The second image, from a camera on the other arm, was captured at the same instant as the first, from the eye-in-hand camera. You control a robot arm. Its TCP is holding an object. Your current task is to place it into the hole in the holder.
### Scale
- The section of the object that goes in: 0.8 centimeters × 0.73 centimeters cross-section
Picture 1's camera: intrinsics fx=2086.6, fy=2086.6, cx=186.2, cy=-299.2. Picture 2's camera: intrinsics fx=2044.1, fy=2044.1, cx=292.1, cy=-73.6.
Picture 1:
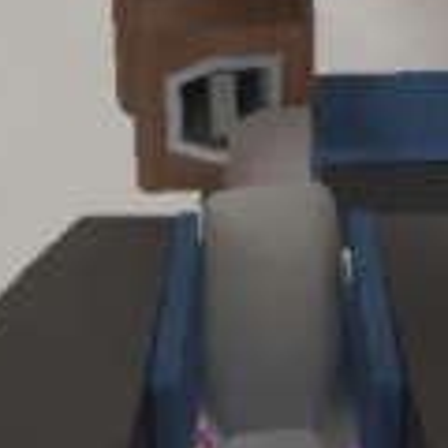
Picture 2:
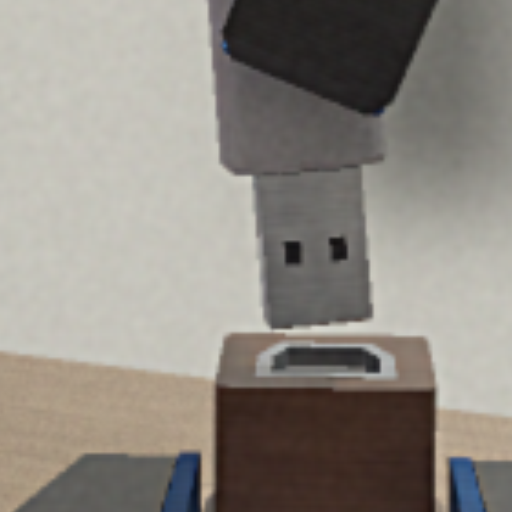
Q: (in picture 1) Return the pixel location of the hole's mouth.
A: (224, 110)
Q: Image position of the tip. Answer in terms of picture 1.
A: (273, 143)
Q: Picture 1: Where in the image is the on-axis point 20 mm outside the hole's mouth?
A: (241, 249)
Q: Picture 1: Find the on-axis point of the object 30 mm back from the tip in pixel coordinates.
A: (277, 404)
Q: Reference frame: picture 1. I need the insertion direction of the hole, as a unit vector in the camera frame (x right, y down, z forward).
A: [-0.05, -0.38, 0.92]
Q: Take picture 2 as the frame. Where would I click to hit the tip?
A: (315, 318)
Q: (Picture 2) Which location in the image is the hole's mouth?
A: (325, 360)
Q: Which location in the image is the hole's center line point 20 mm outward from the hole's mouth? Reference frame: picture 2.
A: (329, 112)
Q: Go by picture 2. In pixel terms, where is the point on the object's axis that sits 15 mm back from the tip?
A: (300, 126)
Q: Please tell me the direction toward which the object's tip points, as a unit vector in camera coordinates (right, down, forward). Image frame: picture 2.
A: [0.08, 1.00, -0.03]
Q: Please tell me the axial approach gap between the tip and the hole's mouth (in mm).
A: 4.3 mm
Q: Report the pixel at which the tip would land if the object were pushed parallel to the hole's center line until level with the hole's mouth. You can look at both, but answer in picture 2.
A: (314, 373)
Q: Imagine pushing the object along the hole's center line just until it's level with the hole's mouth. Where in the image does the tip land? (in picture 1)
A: (269, 115)
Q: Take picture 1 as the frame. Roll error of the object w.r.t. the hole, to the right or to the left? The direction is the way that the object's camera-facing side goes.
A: left
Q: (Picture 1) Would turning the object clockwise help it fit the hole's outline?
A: Yes.
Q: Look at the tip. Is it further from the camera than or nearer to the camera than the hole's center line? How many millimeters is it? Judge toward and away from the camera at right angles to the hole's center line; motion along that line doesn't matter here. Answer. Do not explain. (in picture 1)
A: further, 1.3 mm
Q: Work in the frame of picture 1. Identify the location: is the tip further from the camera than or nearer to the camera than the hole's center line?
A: further
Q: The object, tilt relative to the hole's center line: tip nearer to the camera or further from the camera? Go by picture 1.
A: nearer
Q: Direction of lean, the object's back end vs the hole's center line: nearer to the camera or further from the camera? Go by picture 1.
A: further
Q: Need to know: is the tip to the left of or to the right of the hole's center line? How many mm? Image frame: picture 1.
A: right, 3.9 mm
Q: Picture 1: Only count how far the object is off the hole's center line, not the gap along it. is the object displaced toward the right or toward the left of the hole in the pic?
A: toward the right
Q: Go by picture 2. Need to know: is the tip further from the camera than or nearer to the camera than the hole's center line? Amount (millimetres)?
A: nearer, 4.0 mm
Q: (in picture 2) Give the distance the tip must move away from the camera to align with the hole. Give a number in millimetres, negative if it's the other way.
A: +4.0
